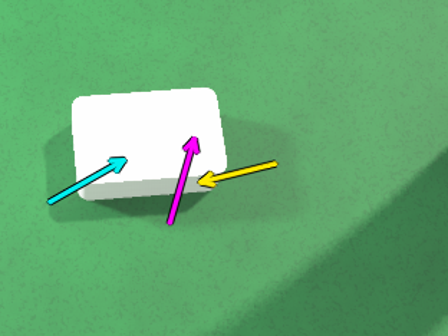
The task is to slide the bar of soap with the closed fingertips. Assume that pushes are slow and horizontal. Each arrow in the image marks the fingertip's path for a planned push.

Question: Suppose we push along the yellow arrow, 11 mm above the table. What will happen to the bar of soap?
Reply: It slides, and turns clockwise by about 15° (seen from above).
